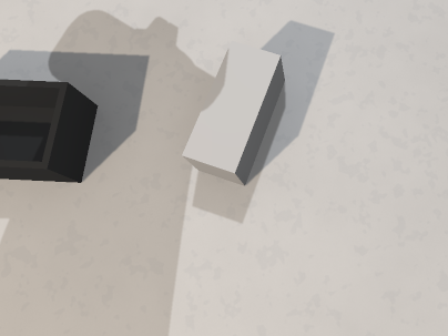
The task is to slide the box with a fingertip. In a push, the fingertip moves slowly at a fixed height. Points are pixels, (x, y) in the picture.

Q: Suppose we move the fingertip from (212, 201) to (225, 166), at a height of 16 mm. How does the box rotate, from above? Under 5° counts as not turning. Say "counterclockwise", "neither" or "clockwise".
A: neither
